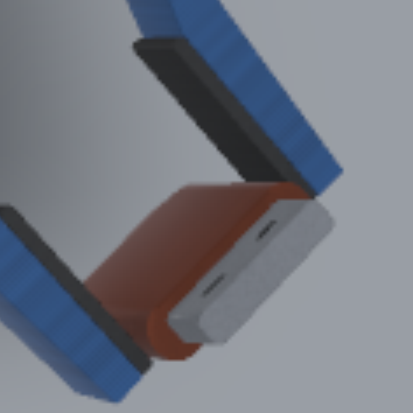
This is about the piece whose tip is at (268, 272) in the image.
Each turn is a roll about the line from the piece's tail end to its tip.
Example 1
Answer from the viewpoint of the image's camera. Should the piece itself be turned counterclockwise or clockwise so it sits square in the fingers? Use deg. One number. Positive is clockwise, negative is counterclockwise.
0
